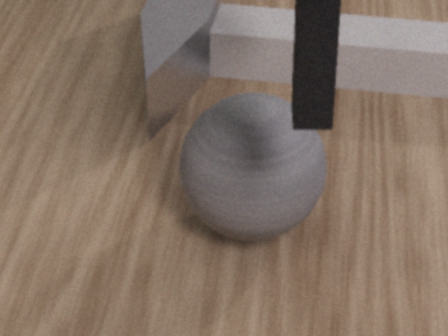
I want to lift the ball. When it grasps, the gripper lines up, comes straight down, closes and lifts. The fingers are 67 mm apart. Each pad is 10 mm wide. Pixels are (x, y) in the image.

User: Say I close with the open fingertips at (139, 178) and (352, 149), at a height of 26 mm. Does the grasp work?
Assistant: Yes
